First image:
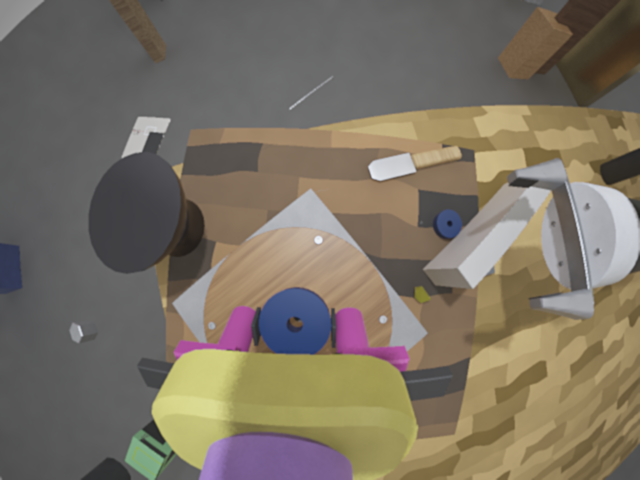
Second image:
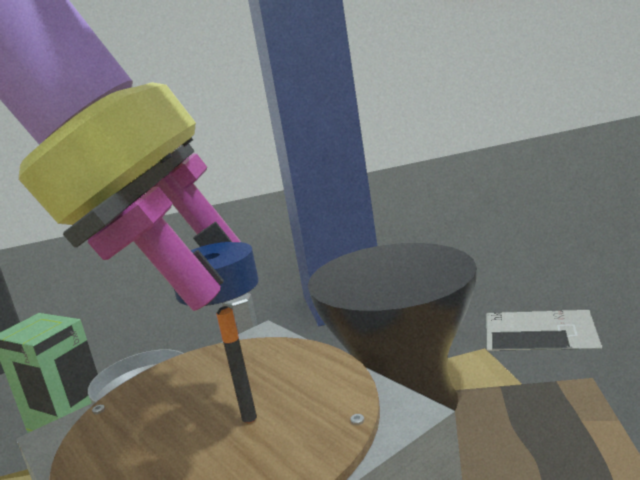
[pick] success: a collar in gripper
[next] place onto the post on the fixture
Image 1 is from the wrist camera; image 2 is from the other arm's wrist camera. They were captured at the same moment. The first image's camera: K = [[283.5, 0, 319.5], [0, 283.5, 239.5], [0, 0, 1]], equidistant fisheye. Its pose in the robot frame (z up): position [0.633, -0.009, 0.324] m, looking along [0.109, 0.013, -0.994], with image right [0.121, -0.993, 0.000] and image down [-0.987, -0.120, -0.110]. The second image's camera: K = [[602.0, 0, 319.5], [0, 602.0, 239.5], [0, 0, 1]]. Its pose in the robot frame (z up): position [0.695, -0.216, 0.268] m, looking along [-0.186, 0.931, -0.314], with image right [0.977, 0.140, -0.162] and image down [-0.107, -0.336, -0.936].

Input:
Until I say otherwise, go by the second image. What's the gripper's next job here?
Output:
It's lined up and straight, so slide it straight on.
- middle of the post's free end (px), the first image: (299, 316)
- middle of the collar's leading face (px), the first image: (297, 319)
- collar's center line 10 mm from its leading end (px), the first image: (295, 323)
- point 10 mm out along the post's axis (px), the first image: (297, 319)
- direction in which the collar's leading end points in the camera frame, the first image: [0.01, 0.11, 0.99]
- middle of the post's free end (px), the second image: (223, 308)
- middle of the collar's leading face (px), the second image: (217, 288)
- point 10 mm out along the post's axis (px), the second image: (218, 286)
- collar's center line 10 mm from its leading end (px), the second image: (212, 265)
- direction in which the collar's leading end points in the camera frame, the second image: [0.16, 0.94, 0.30]
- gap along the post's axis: 8.8 mm
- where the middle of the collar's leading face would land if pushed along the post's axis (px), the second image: (222, 308)
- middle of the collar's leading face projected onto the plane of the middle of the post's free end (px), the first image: (298, 316)
